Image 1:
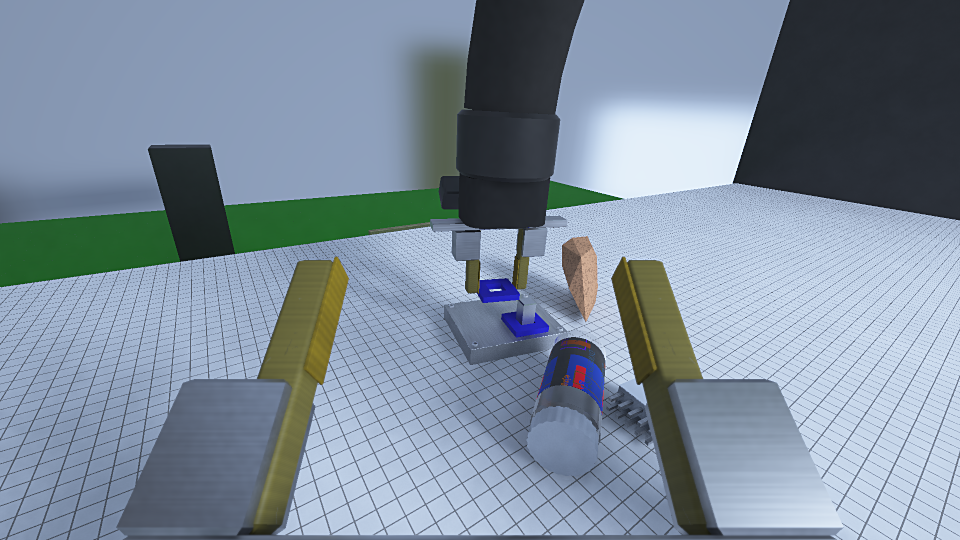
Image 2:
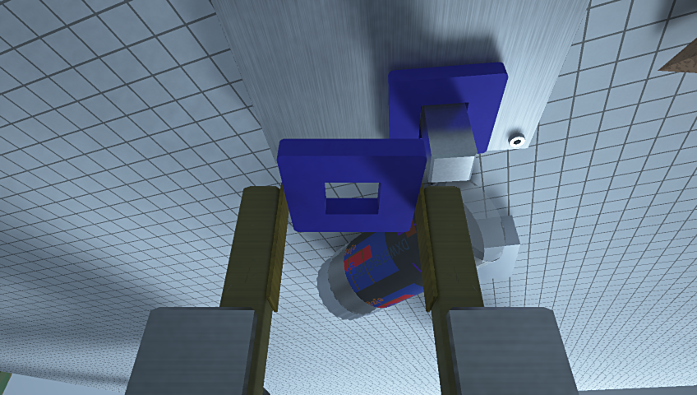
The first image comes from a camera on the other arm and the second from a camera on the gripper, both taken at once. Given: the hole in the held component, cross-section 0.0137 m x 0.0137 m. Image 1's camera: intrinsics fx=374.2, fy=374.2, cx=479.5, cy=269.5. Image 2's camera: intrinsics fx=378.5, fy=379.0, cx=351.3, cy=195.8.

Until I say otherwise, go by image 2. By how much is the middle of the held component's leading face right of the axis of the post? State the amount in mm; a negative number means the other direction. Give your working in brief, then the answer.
Leading end at (351, 182), post at (452, 169)
Gap along the axis ≈ 8.0 mm
Pushed straight on, it lands at (351, 158)
Its miss has a component of 98.5 px left
Scale that way ≈ 3.74 px/mm
Offset = 98.5 / 3.74 = 26.3 mm
So: -26.3
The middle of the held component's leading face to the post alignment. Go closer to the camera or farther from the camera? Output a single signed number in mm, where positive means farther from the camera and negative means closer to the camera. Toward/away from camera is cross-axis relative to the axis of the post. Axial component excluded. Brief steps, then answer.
Image 2: leading end at (351, 182), post at (452, 169)
Image 1: leading end at (495, 292), post at (526, 301)
Let g be the gap along the axis, d the offset away from image 2's camera, and s the offset to the right in image 2
s ≈ -26.3 mm
In image 2 it looks -1.9 mm out along the axis: 0.79 g + 0.6 d + 0.09 s = -1.9
In image 1 it looks 3.7 mm out along the axis: 0.89 g - 0.38 d + 0.26 s = 3.7
Solving: g = 7.8 mm, d = -9.5 mm
So: +9.5
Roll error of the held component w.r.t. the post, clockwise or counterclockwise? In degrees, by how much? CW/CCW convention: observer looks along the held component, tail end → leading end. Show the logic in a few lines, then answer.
Across its leading end, its midline runs from (288, 182) to (415, 182)
Matched to the post, that would run from (289, 185) to (415, 178)
So it's rolled about 5° clockwise
So: 5° clockwise
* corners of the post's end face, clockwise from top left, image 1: (518, 299), (529, 297), (535, 303), (524, 304)
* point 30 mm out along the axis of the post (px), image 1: (530, 269)
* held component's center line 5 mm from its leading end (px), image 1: (495, 287)
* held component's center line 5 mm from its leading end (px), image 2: (351, 198)
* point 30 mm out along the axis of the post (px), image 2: (471, 271)
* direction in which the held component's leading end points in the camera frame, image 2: [0.00, -0.82, 0.58]
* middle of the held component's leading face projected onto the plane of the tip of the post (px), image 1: (494, 301)
